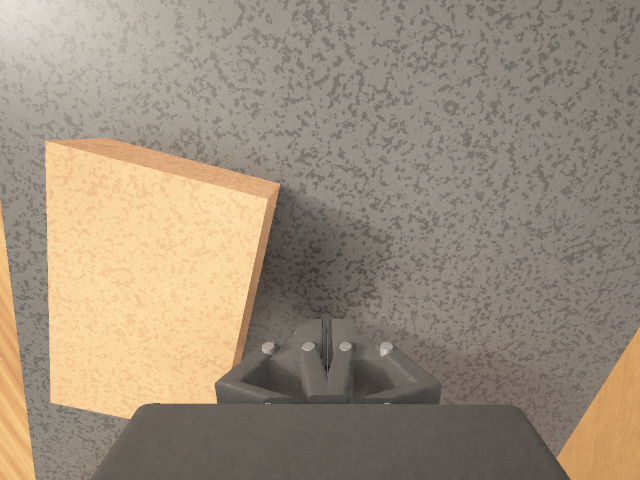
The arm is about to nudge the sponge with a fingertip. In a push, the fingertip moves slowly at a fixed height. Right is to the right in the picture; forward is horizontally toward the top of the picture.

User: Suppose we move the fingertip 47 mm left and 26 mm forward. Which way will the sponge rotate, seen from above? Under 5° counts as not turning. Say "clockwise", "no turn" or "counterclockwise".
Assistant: counterclockwise
